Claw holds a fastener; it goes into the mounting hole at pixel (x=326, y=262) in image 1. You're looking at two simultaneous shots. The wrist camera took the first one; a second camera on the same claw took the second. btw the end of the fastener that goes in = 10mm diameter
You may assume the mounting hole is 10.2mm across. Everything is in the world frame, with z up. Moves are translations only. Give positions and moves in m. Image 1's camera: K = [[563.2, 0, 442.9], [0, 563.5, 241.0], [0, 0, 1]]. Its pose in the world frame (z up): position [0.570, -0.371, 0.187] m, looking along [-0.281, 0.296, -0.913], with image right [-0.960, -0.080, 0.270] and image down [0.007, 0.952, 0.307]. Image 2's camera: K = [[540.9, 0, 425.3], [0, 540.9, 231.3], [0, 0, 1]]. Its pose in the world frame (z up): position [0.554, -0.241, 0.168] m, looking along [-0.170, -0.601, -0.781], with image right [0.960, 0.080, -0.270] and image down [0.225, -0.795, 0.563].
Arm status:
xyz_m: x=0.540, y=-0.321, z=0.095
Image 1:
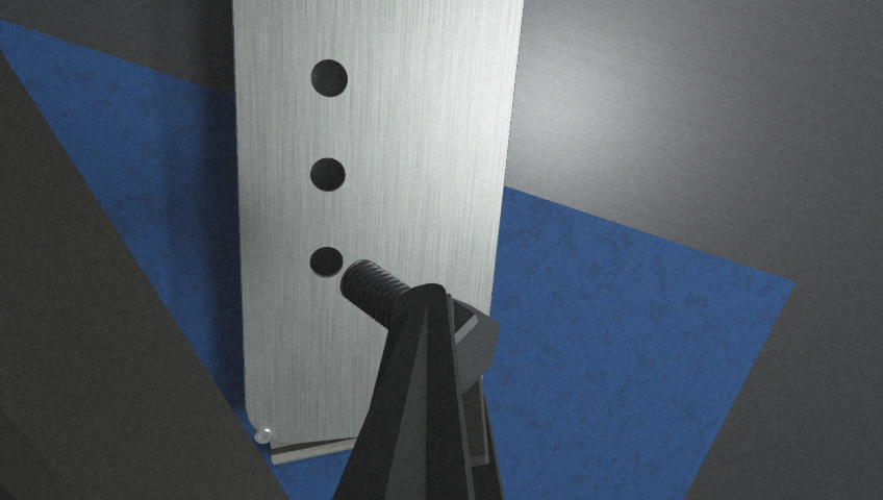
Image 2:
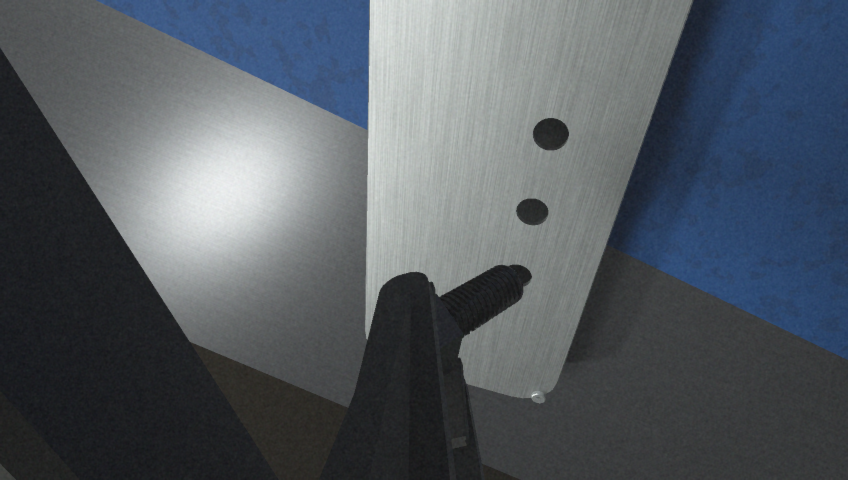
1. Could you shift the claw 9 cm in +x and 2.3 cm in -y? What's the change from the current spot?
x=0.090, y=-0.023, z=0.000
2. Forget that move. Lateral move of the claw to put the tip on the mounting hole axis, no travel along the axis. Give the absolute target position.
x=0.542, y=-0.306, z=0.095
